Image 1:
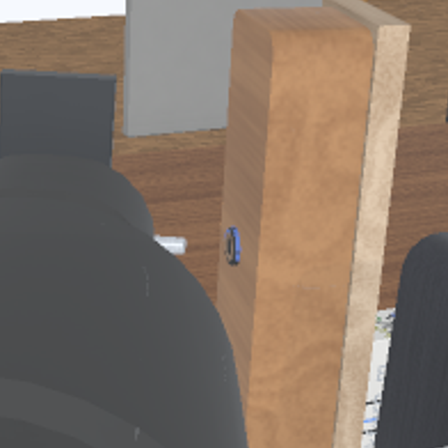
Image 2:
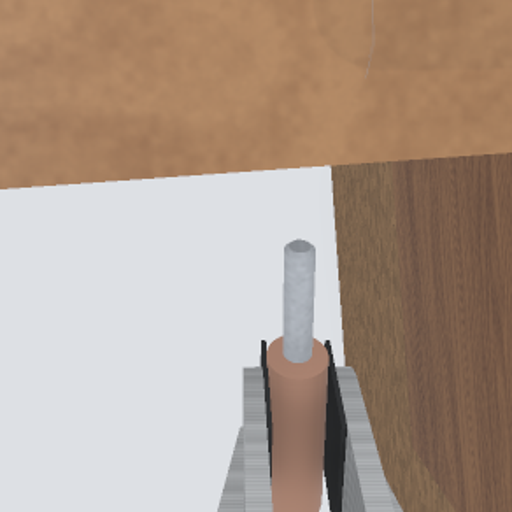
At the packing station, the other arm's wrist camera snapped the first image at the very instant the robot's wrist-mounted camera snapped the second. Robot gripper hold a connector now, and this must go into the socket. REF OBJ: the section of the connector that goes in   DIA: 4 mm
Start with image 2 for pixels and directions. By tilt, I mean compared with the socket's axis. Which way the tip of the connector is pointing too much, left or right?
It points too much to the right.
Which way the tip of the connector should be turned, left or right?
It should be turned to the left.
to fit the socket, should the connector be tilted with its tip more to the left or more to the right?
left
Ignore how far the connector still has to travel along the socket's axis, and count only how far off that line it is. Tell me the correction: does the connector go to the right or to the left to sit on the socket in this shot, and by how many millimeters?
To the right, 2 millimeters
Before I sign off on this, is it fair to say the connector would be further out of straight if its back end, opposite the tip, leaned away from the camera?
Yes
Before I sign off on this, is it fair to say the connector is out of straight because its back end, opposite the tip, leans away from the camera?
Yes
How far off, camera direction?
6 mm too close to the camera.
